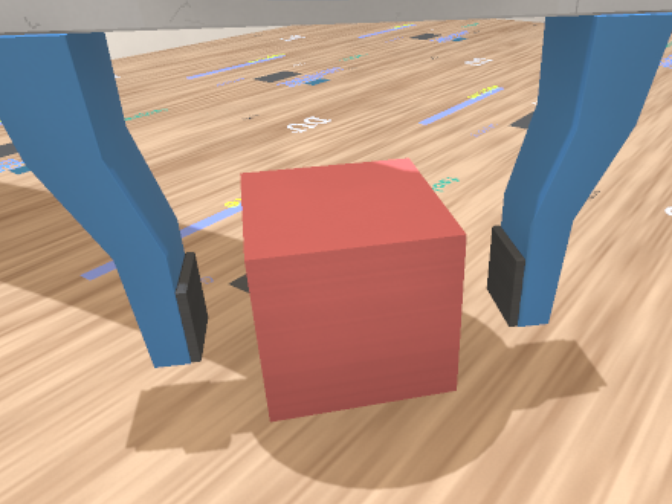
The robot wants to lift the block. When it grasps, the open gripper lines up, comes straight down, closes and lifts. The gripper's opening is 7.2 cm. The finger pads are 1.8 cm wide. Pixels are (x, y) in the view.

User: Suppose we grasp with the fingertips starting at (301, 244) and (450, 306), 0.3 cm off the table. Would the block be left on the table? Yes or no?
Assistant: Yes
